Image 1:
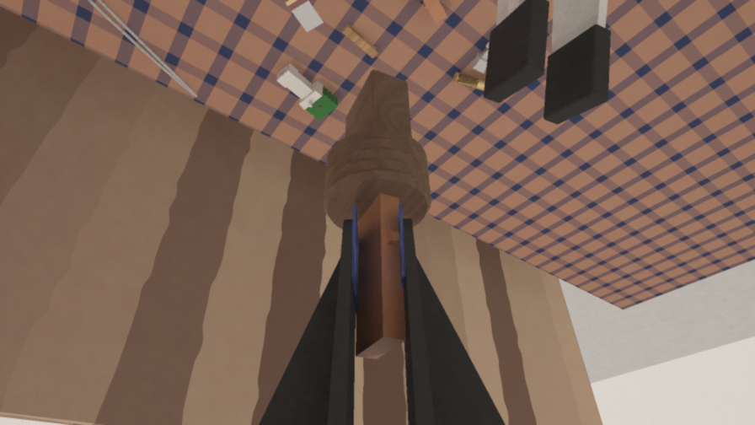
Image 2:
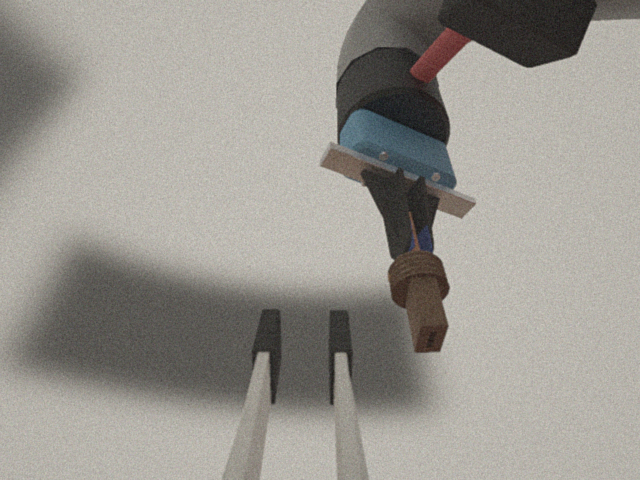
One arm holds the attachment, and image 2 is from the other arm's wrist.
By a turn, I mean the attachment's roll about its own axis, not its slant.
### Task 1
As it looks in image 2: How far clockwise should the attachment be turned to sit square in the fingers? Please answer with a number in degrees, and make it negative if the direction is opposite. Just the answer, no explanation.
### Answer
25.4

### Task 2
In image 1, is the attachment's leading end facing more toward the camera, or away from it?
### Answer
Away

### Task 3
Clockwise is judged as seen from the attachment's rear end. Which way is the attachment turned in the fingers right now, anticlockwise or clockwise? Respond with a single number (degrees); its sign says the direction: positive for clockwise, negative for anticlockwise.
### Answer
25.4

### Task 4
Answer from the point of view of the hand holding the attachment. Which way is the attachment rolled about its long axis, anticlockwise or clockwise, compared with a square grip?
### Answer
Clockwise
